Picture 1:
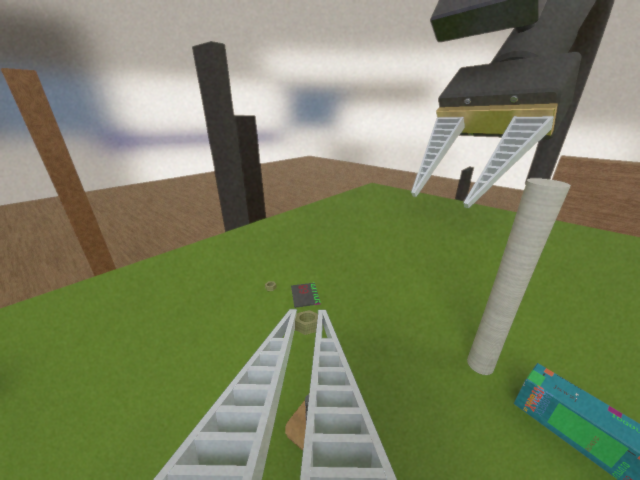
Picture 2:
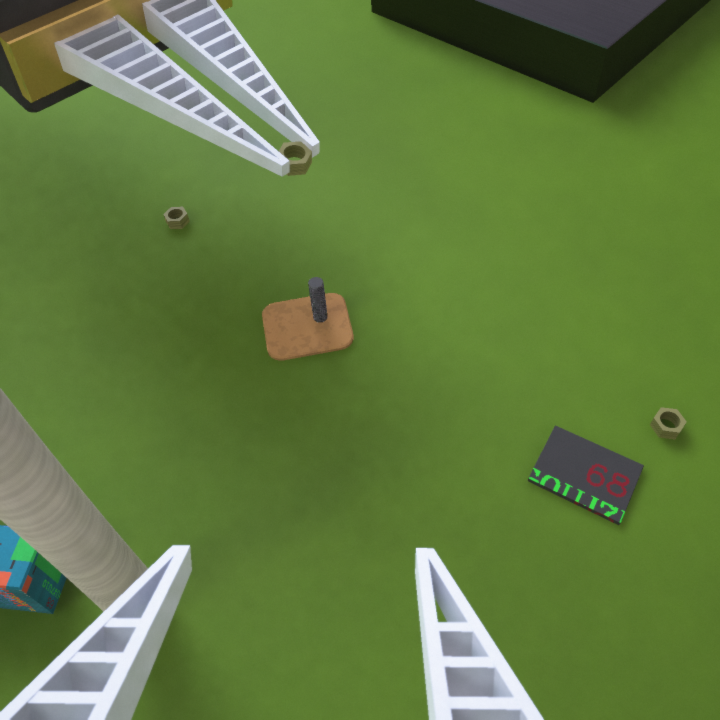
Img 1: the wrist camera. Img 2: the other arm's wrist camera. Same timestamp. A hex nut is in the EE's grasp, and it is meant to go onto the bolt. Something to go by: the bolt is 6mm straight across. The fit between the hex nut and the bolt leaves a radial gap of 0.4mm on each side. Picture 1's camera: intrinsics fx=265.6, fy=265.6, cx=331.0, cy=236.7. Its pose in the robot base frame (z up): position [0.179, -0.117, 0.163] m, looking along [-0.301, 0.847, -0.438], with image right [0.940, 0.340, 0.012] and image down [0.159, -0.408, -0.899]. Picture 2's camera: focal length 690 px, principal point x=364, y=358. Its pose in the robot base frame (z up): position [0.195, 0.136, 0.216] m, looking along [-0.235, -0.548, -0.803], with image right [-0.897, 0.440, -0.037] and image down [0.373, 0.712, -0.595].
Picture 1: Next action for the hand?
Swing the hex nut's tail end 9.3 degrees to the near side, pivoting on its bottom. Shift the hex nut 2.4 mm to the far side. Then slide it straight on.
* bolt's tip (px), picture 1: x=310, y=398
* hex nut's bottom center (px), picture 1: x=307, y=327
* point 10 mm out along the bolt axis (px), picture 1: x=309, y=386
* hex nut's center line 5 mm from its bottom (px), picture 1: x=307, y=317
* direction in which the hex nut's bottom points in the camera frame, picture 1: [-0.01, 0.96, 0.29]
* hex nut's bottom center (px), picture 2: x=294, y=164
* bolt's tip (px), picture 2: x=315, y=282
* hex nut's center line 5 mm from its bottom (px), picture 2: x=294, y=153
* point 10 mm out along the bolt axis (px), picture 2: x=313, y=263
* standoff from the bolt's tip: 53.2 mm
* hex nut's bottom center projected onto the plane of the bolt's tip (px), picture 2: x=311, y=279
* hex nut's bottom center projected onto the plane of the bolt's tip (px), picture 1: x=310, y=403

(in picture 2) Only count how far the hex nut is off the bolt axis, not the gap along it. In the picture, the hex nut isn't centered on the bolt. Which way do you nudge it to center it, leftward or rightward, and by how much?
Rightward, 1.5 mm

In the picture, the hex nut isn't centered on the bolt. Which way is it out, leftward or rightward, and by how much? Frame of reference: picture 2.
Leftward, 1.5 mm
